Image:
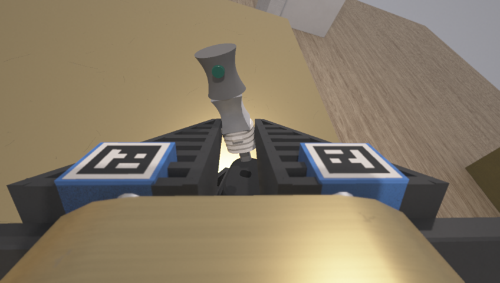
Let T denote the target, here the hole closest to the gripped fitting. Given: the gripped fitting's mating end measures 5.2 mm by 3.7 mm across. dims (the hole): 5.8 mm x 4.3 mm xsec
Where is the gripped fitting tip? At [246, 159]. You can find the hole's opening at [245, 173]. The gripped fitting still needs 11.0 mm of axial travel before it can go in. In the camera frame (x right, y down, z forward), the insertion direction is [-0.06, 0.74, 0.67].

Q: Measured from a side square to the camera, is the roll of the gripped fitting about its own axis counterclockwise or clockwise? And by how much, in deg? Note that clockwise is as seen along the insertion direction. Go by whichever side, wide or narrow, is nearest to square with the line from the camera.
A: Can't tell exactly from this view: probably between 19° clockwise and 10° counterclockwise. I'd look again from closer, or from another side.

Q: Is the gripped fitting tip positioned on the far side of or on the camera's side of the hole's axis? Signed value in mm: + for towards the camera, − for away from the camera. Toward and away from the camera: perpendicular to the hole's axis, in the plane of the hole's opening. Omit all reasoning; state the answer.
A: 0.0

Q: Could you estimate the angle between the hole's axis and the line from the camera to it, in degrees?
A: 39°

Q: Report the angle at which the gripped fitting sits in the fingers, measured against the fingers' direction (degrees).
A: 75°

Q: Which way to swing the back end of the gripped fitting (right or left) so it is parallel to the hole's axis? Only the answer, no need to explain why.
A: Right

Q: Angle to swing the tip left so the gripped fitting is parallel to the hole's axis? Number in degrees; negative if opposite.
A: +14

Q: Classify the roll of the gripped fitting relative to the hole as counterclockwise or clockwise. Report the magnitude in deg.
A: Hard to tell from this view: probably between 3° counterclockwise and 32° counterclockwise. I'd look again from closer, or from another side.

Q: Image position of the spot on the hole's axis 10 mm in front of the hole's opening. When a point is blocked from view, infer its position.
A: [246, 160]

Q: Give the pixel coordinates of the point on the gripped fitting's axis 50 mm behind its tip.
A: [217, 59]

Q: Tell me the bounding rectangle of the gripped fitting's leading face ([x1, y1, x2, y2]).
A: [240, 155, 251, 162]

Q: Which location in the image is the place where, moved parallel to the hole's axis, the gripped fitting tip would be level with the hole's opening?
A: [245, 173]

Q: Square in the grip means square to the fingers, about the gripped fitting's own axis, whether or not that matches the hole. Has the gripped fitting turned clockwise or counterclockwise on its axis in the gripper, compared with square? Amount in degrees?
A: Unclear from this view: probably between 25° clockwise and 5° counterclockwise. I'd look again from closer, or from another side.

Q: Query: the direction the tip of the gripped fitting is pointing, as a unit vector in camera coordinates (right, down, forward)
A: [0.19, 0.76, 0.62]

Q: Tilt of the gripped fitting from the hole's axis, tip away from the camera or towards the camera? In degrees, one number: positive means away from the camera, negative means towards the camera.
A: -3

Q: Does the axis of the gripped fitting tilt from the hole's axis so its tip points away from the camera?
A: No

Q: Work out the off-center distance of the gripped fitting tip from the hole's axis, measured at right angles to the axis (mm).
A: 0.2 mm
